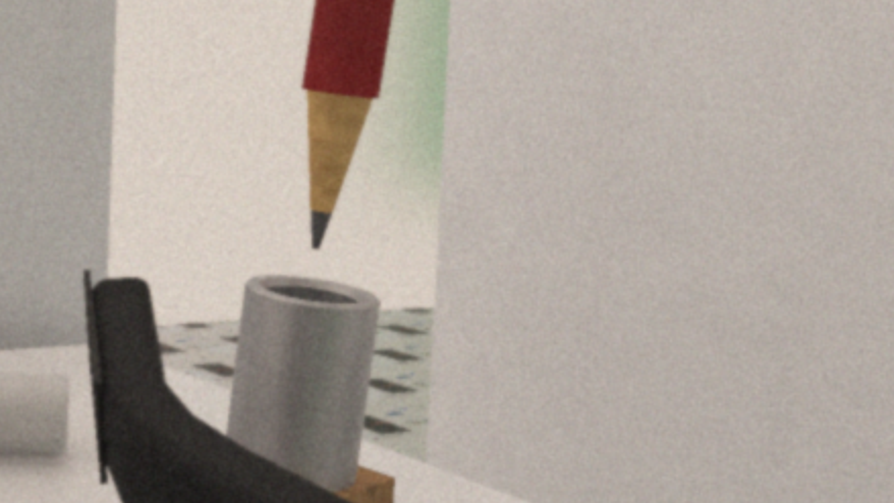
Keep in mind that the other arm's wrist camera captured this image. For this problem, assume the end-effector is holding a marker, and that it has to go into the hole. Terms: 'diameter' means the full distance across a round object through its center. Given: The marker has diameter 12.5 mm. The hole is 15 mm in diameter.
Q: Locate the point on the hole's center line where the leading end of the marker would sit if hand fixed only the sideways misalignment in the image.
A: (317, 255)
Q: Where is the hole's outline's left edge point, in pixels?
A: (265, 283)
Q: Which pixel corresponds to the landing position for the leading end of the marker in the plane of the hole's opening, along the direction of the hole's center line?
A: (310, 282)
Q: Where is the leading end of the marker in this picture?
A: (315, 249)
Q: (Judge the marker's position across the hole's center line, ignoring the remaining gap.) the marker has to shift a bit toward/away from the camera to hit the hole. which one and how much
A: toward, 5.9 mm
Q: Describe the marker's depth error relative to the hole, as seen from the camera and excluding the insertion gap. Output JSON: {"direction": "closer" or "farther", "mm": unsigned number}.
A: {"direction": "farther", "mm": 5.9}
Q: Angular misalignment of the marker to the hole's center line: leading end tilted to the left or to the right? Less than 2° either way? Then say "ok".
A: ok
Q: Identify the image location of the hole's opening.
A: (312, 290)
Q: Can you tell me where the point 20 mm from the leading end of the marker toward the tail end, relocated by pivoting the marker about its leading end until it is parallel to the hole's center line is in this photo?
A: (331, 130)
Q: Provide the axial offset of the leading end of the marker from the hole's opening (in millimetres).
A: 5.8
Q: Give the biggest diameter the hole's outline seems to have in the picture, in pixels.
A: 94
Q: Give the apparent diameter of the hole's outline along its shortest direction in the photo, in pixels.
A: 18
